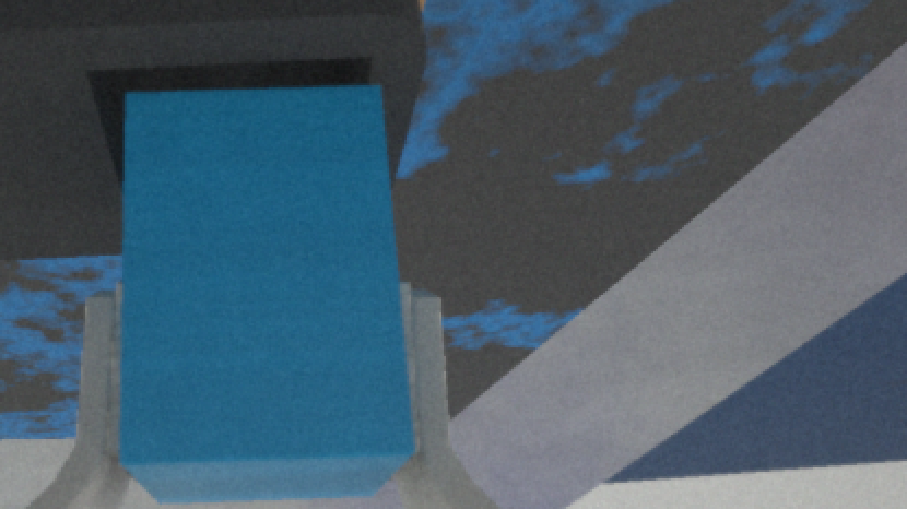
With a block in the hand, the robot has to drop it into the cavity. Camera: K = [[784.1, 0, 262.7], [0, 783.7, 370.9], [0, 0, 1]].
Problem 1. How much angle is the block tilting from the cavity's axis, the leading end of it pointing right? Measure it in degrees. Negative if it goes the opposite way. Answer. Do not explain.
1

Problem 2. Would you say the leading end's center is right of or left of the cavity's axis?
Right

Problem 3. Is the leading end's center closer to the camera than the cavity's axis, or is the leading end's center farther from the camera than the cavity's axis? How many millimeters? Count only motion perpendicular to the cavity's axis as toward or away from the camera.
Closer, 0.3 mm

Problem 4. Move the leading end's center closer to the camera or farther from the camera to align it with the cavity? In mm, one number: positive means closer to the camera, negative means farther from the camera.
-0.3

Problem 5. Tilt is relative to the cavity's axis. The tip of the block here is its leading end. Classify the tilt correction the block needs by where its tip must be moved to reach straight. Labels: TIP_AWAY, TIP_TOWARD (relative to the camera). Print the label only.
TIP_AWAY
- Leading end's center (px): (254, 157)
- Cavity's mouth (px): (234, 152)
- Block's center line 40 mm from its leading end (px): (266, 482)
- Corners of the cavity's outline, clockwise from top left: (85, 70), (372, 56), (345, 212), (131, 223)
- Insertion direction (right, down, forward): [-0.06, -0.93, 0.35]
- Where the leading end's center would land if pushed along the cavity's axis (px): (254, 149)
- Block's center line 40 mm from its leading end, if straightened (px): (275, 477)
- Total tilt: 4°
